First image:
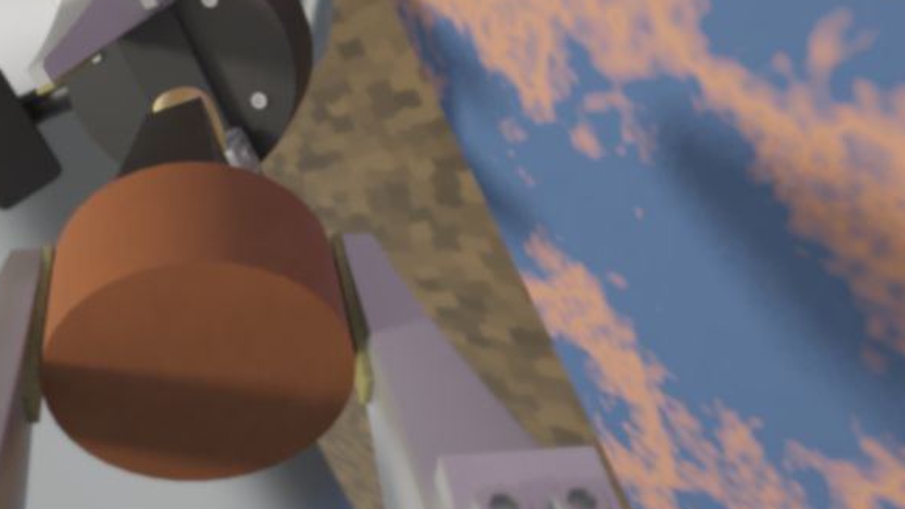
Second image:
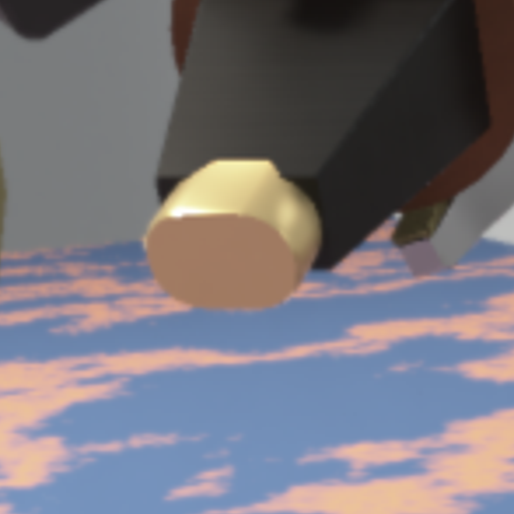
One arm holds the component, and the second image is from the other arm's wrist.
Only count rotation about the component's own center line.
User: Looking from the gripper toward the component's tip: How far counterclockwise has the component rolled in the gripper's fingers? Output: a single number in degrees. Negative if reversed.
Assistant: 19
